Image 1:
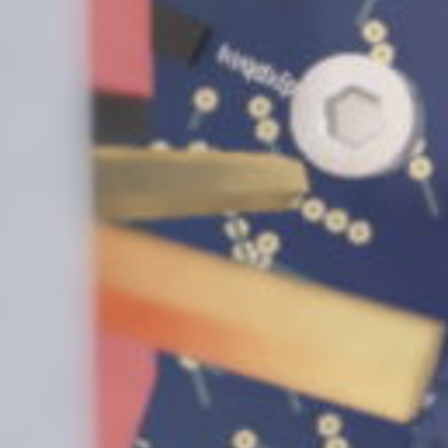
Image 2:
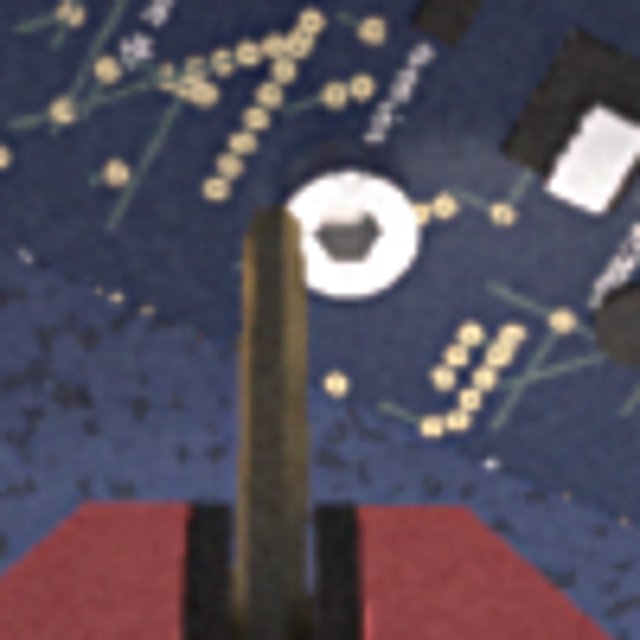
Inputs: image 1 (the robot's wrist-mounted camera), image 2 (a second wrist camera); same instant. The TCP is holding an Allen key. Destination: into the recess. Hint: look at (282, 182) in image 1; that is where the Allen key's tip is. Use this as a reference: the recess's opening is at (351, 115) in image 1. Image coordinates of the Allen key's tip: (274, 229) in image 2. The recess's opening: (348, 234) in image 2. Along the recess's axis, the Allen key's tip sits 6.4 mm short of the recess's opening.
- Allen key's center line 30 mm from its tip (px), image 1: (138, 183)
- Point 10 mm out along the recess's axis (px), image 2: (354, 305)
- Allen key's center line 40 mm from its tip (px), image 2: (273, 571)
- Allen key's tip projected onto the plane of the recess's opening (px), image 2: (273, 186)
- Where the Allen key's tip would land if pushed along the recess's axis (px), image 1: (303, 183)

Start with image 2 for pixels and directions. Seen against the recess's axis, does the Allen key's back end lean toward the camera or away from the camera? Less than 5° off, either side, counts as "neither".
neither

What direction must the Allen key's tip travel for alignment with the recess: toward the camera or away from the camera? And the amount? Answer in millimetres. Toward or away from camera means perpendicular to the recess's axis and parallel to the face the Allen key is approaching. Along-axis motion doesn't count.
Away, 4 mm

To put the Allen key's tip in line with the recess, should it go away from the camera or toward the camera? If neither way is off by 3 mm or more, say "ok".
Away

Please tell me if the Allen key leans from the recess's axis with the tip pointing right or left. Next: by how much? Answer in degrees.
Right, 1°
